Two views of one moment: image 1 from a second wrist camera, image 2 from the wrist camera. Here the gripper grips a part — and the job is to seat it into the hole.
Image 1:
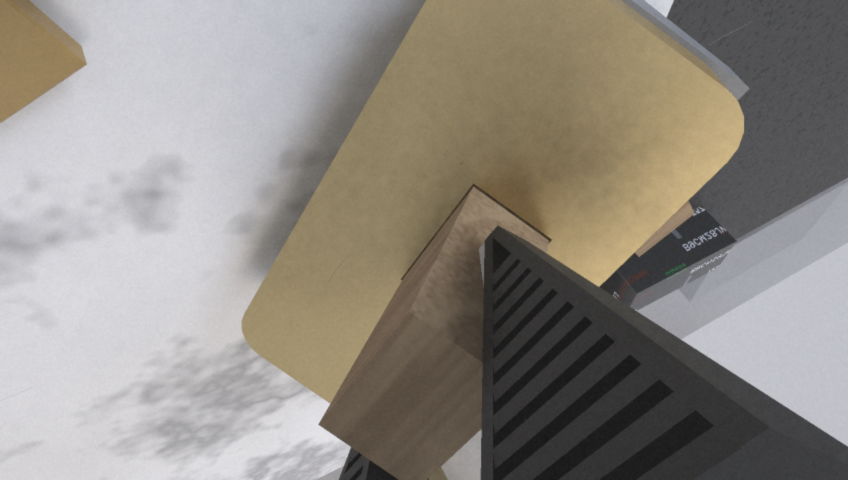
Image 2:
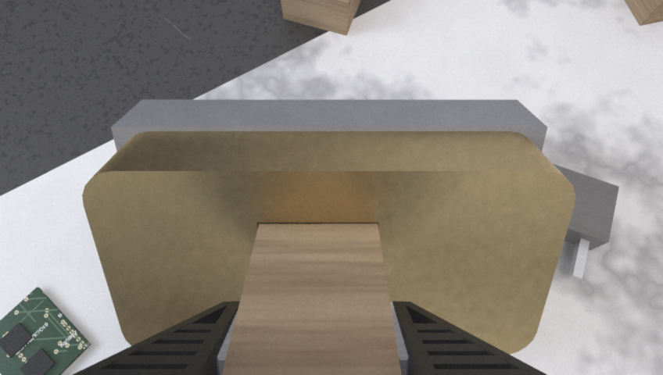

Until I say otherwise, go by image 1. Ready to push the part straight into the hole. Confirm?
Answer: Yes. It's lined up and straight, so guide it straight in.
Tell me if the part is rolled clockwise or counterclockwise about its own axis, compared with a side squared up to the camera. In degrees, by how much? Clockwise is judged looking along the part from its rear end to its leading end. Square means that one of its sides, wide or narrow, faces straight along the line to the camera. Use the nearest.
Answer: Clockwise, 16°
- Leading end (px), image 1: x=471, y=261
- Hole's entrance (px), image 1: x=472, y=260
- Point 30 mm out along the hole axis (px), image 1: x=445, y=328
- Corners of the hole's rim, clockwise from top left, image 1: x=473, y=183, x=552, y=239, x=471, y=328, x=400, y=279
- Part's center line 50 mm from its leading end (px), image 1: x=418, y=393
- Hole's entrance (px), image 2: x=318, y=254
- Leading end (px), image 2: x=318, y=255
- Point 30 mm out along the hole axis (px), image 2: x=315, y=332
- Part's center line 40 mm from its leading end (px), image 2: x=314, y=367
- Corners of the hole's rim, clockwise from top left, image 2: x=256, y=222, x=379, y=222, x=375, y=285, x=262, y=285
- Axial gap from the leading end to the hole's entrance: 0.2 mm
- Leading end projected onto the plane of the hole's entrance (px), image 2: x=318, y=255
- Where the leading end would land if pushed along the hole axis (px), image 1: x=471, y=261
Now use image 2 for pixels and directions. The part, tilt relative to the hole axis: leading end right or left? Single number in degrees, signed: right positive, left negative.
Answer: 0
